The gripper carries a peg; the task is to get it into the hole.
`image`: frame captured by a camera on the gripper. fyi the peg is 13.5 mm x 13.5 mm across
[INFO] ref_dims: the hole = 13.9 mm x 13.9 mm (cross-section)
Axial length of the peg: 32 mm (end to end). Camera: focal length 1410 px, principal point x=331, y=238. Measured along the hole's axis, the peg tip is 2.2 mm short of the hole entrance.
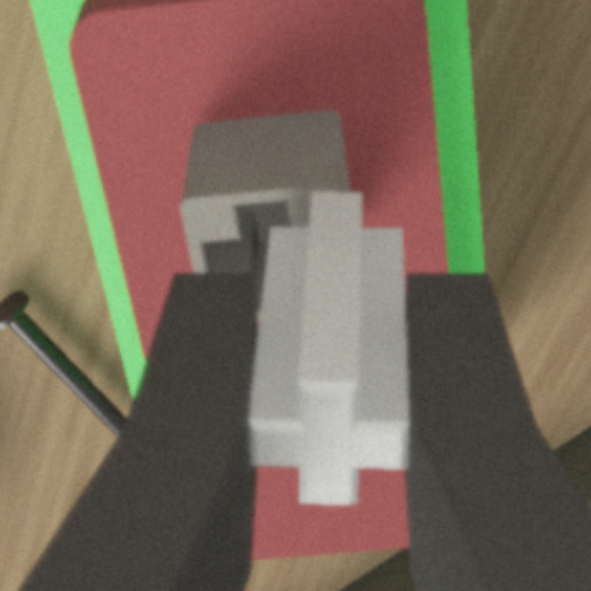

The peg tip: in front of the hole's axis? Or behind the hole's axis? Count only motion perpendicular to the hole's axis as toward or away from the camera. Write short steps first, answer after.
Tip at x=336, y=245, hole at x=270, y=258
Gap along the axis ≈ 2.2 mm
Pushed straight in, it lands at x=336, y=233
Its miss has a component of 26.7 px toward the viewer
Scale that way ≈ 7.75 px/mm
Offset = 26.7 / 7.75 = 3.4 mm
Final answer: in front
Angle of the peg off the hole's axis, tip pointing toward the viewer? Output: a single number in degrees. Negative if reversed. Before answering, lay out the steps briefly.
Tip at x=336, y=245
30 mm back along its center line: x=329, y=431
If it were straight, that would be at x=337, y=442
The difference has a component of 10.5 px toward the viewer
At about 8.64 px/mm, that's 10.5 / 8.64 = 1.2 mm
Its rear end leans asin(1.2 / 30) = 2° that way, so its tip points away from the viewer
Final answer: -2
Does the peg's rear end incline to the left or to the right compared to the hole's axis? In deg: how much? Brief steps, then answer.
Tip at x=336, y=245
30 mm back along its center line: x=329, y=431
If it were straight, that would be at x=337, y=442
The difference has a component of 9.1 px to the left
At about 11.59 px/mm, that's 9.1 / 11.59 = 0.8 mm
Its rear end leans asin(0.8 / 30) = 2° that way, so its tip points to the right
Final answer: 2° left
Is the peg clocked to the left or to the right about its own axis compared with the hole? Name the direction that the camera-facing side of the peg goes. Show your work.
Across its tip, its midline runs from x=277, y=244 to x=395, y=246
Matched to the hole, that would run from x=278, y=250 to x=395, y=240
So it's rolled about 7° to the right
Final answer: right
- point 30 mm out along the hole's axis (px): x=258, y=452
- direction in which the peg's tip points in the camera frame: [0.02, -0.53, 0.85]
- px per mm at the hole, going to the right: 9.4
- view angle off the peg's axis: 32°
